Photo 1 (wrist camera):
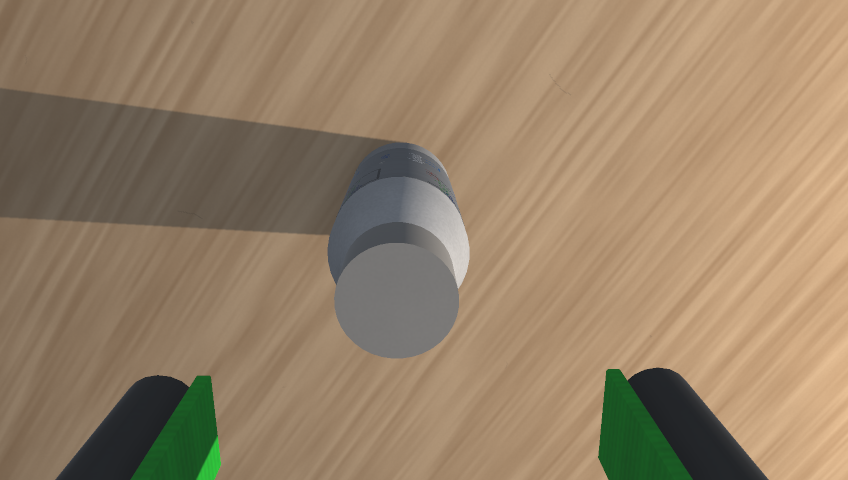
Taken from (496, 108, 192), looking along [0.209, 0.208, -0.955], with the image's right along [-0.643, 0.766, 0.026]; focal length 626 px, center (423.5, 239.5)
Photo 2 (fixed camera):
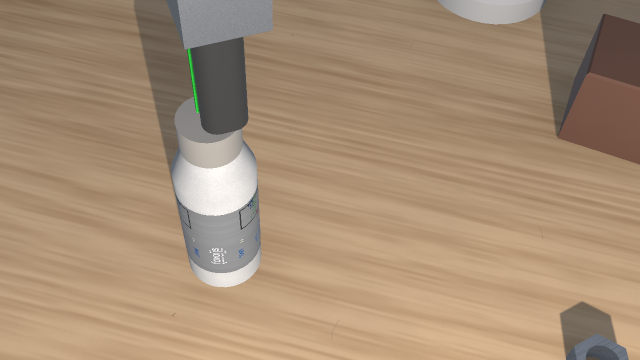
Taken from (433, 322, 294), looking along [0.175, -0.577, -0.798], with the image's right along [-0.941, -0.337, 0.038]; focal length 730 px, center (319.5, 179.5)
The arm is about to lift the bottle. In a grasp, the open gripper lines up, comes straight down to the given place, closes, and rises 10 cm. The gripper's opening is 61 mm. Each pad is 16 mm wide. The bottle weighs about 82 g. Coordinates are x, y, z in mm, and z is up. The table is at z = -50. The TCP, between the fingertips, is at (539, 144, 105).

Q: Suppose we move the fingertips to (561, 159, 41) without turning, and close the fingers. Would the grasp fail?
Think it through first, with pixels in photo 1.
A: Open fingertips: (284, 371) and (511, 368)
Their height above the table: 91 mm
Way in: clear.
Between the pads: nothing. They close 6 mm to the side of it.
Answer: Yes
